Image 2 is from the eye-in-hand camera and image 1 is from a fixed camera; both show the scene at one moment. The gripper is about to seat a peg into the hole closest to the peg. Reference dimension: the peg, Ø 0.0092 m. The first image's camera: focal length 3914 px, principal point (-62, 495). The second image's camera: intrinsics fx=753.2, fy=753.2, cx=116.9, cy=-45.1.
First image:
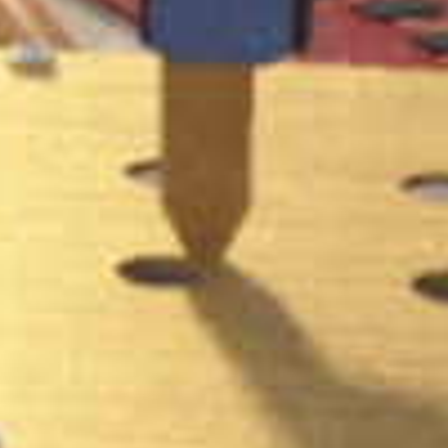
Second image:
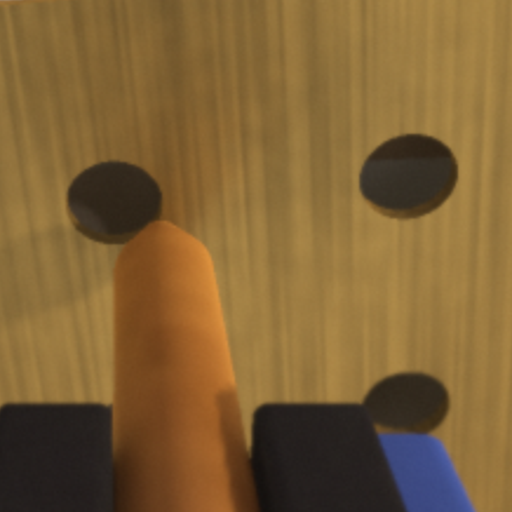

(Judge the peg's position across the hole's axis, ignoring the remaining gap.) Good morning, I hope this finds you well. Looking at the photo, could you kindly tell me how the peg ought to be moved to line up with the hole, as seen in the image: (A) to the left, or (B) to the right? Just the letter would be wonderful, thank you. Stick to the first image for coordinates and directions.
A
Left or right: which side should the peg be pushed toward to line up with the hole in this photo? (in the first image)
left
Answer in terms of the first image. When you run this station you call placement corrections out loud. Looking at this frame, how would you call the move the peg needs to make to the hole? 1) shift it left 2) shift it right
1
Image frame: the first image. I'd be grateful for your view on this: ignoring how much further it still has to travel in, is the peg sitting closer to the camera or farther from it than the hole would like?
farther
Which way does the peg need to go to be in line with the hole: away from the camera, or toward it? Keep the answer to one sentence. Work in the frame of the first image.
It needs to go toward the camera.
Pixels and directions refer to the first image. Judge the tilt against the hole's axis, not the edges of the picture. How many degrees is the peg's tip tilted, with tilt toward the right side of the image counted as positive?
3°
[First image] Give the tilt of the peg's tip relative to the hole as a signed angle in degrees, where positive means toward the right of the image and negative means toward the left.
+3°
